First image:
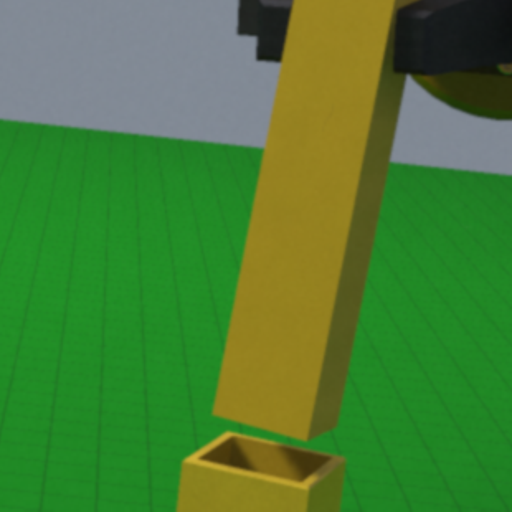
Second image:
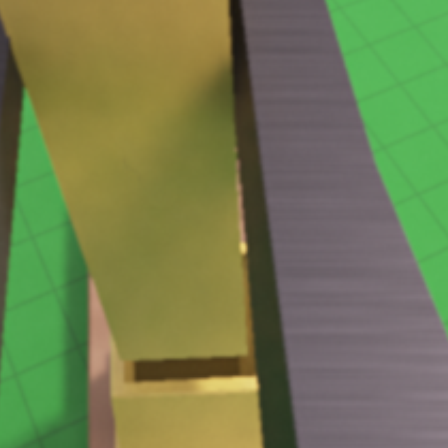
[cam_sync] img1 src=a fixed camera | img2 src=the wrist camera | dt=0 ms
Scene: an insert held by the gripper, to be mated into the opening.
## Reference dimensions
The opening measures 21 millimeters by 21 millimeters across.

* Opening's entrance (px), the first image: (266, 458)
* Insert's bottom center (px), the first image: (275, 420)
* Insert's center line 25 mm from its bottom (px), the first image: (300, 294)
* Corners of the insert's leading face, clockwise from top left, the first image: (212, 414), (245, 401), (336, 427), (306, 441)
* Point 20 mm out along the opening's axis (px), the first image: (278, 357)
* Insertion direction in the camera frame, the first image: [-0.11, 0.99, 0.09]
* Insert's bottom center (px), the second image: (181, 295)
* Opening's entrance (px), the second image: (187, 315)
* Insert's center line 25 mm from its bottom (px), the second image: (168, 227)
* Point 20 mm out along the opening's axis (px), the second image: (185, 256)
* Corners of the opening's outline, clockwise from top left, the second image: (121, 259), (245, 252), (259, 376), (124, 383)
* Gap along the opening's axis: 7.6 mm
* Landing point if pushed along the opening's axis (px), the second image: (181, 316)
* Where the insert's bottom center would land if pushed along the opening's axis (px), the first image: (270, 458)
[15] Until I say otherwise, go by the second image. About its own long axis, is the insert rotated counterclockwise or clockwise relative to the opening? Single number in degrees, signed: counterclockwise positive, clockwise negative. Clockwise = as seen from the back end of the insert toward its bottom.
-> -1
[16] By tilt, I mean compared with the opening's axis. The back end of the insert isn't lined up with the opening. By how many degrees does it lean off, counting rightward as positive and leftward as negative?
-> -3°
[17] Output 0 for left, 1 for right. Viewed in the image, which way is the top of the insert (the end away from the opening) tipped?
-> 0
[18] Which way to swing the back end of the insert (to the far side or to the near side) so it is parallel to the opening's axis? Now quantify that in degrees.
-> 4 degrees to the far side
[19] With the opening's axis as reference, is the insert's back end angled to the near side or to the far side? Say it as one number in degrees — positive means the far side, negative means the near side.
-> -4
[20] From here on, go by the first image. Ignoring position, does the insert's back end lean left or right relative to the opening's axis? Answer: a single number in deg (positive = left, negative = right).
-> -4
